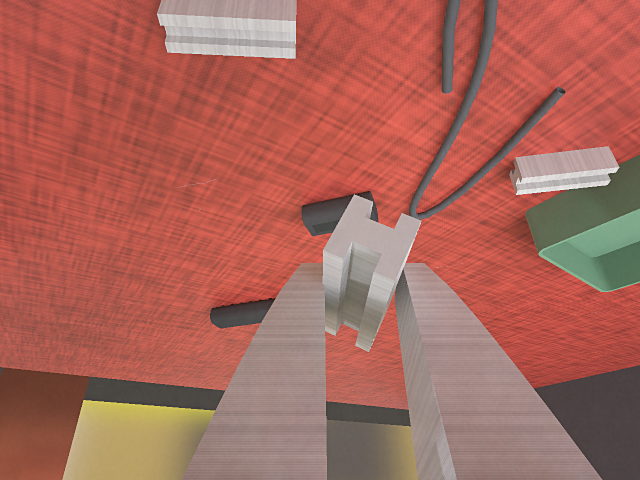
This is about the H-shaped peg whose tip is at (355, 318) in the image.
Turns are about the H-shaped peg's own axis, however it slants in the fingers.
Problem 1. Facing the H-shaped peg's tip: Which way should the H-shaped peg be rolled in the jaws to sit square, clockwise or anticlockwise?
Clockwise
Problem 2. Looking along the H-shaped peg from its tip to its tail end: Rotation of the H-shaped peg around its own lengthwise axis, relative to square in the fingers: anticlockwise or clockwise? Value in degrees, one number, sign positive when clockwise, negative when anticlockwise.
-26
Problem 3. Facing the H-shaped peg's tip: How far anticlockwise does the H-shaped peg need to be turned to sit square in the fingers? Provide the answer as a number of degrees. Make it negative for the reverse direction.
-26
